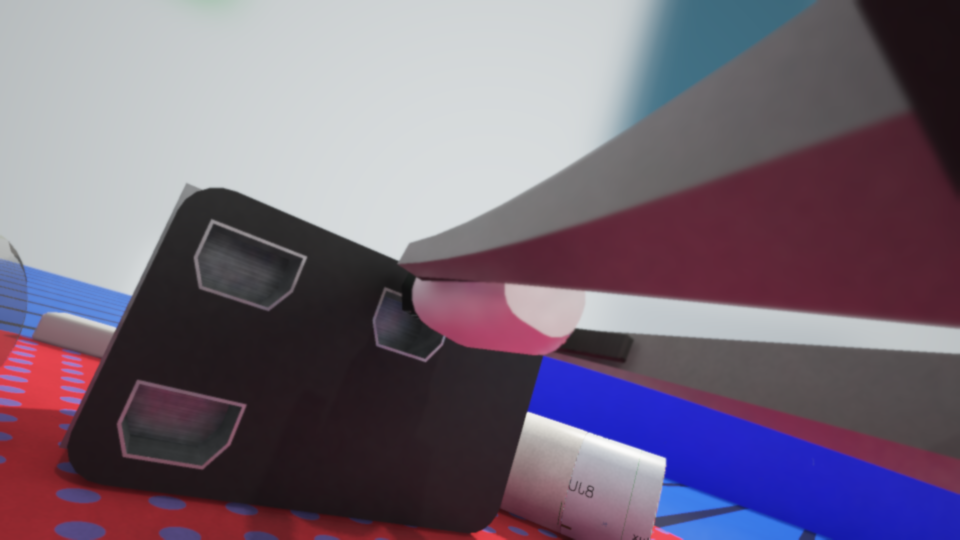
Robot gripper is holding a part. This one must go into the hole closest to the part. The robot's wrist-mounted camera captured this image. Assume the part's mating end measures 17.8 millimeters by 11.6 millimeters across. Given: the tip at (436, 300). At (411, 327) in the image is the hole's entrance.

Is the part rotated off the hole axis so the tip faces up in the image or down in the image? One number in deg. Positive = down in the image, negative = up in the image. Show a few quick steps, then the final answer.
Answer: Tip at (436, 300)
30 mm back along its center line: (499, 296)
If it were straight, that would be at (512, 307)
The difference has a component of 9.0 px up in the image
At about 5.59 px/mm, that's 9.0 / 5.59 = 1.6 mm
Its back end leans asin(1.6 / 30) = 3° that way, so its tip points down in the image
Answer: 3

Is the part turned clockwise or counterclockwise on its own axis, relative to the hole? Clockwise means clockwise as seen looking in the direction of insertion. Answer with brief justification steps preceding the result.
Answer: Across its tip, its midline runs from (424, 323) to (447, 279)
Matched to the hole, that would run from (428, 324) to (443, 277)
So it's rolled about 10° clockwise
Answer: clockwise

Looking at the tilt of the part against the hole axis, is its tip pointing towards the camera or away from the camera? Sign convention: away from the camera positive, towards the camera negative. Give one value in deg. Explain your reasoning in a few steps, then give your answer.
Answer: If it were straight, the part would be seen about 27° from end-on
It's seen about 22° from end-on
Its back end leans 27 - 22 = 5° towards the camera, so its tip points away from the camera
Answer: 5

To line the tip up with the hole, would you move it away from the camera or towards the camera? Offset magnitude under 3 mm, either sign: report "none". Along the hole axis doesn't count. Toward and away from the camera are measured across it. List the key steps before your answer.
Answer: Tip at (436, 300), hole at (411, 327)
Gap along the axis ≈ 8.9 mm
Pushed straight in, it lands at (419, 299)
Its miss has a component of 4.1 px away from the camera
Scale that way ≈ 3.76 px/mm
Offset = 4.1 / 3.76 = 1.1 mm
Answer: none

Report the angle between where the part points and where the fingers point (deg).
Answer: 6°

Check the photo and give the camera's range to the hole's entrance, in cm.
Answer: 12.6 cm

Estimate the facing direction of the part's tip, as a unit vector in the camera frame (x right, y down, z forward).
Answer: [-0.47, 0.09, 0.88]

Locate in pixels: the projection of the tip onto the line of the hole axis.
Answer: (427, 330)
